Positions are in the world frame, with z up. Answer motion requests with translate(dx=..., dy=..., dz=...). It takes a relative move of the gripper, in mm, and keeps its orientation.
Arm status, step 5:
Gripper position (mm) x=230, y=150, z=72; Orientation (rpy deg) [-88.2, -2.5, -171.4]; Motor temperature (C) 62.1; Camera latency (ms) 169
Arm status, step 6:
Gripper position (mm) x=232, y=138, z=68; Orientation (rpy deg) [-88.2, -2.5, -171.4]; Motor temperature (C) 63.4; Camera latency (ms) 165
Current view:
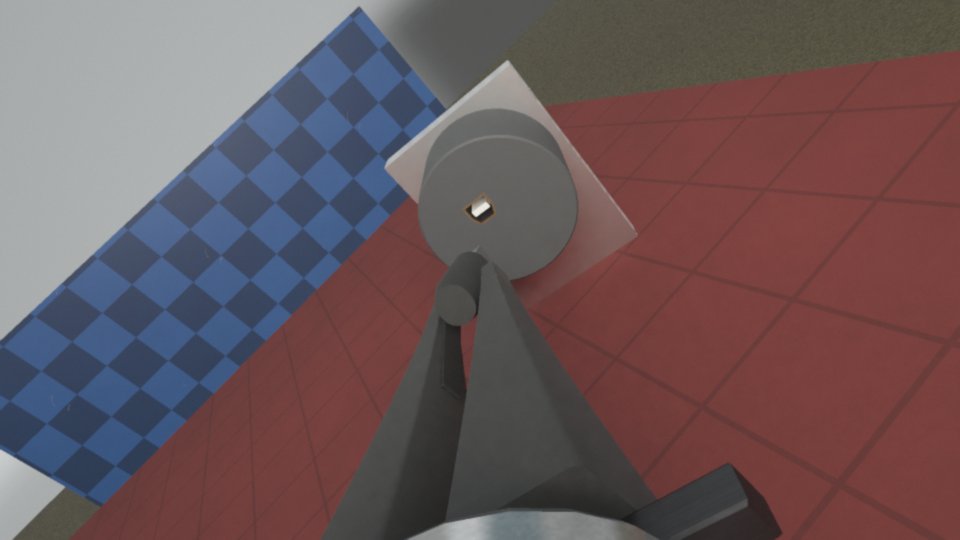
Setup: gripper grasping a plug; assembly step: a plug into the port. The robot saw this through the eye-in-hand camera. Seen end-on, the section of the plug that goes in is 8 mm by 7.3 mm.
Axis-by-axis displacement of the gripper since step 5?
x=2, y=-12, z=-4
